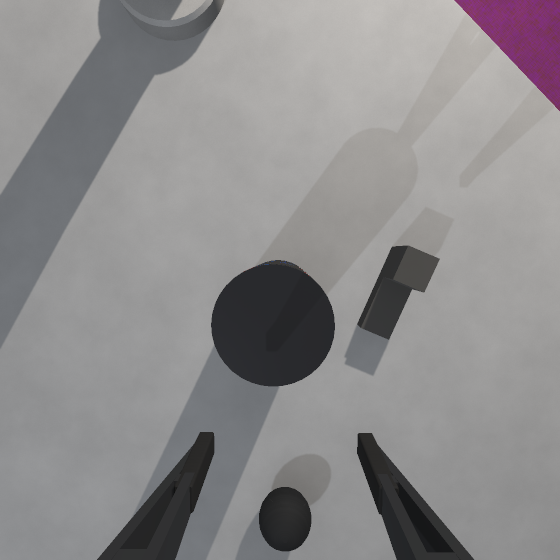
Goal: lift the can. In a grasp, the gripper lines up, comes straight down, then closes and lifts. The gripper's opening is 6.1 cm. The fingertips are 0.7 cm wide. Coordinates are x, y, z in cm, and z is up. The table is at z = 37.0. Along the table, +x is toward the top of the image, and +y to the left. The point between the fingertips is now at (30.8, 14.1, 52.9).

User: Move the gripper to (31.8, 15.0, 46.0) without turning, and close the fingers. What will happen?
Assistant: It slips out as the fingers close.

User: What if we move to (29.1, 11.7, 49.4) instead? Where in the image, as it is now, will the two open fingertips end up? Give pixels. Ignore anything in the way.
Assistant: (274, 436) and (388, 436)

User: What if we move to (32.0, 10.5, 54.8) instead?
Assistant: (300, 441) and (467, 442)
